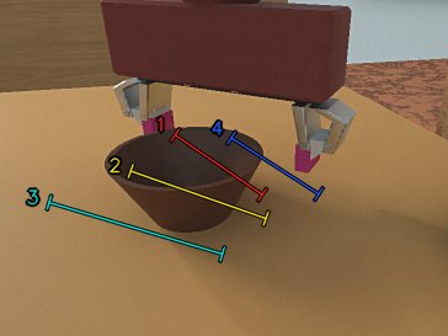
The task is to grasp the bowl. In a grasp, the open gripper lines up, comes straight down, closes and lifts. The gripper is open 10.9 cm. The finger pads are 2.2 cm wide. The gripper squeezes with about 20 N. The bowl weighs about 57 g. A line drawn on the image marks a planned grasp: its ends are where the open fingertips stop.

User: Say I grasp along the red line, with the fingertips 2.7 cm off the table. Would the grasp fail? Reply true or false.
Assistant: false
